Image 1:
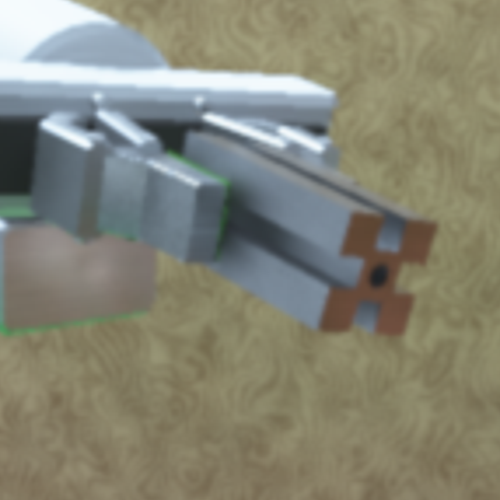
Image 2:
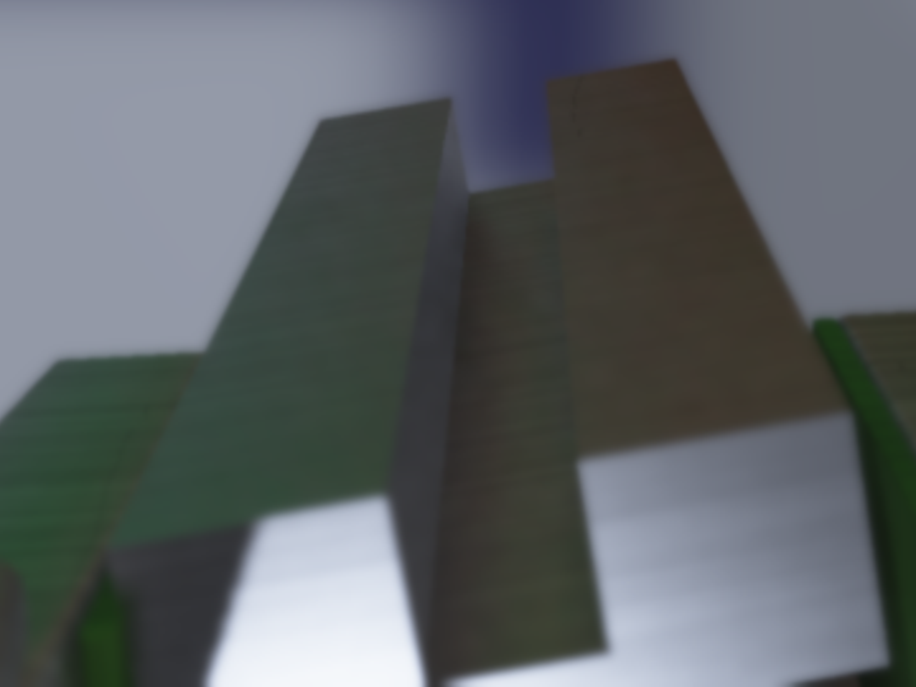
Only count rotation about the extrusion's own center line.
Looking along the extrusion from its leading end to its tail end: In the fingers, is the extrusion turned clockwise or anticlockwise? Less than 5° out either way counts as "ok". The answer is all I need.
Clockwise
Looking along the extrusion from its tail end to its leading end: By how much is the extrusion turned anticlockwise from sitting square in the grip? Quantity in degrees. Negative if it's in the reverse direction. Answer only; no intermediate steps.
7
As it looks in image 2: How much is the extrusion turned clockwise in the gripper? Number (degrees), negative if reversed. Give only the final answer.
-7
